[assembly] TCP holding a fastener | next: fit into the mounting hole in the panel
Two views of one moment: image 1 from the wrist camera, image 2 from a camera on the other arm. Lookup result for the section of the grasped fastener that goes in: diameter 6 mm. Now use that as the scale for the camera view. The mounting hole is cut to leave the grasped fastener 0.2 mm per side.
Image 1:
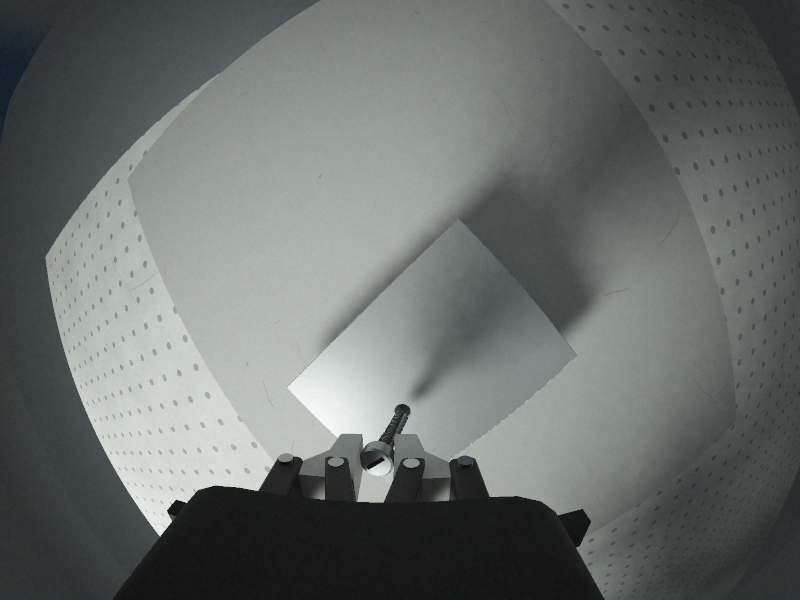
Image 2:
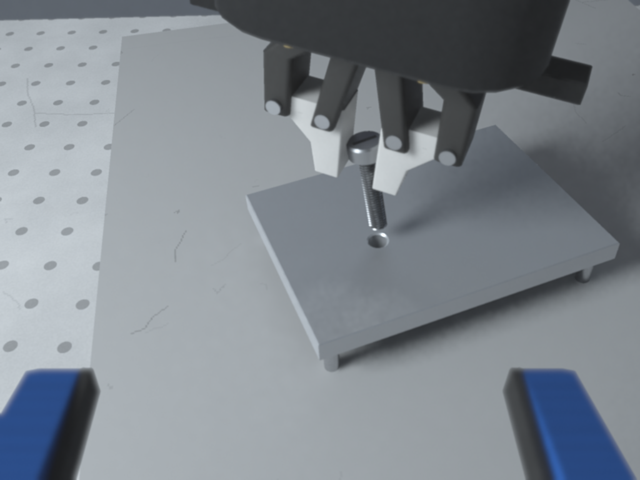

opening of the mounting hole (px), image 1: (402, 411)
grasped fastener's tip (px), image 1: (400, 416)
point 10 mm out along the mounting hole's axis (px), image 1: (400, 422)
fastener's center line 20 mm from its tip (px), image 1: (386, 442)
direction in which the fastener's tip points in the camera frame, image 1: [0.25, -0.13, 0.96]
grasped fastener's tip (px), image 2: (378, 225)
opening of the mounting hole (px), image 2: (377, 240)
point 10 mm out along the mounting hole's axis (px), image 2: (377, 217)
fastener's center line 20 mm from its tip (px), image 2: (370, 175)
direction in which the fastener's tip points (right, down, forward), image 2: [0.18, 0.74, 0.64]
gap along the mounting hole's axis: 0.6 cm
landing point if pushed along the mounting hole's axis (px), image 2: (378, 238)
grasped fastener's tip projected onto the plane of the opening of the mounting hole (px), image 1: (402, 409)
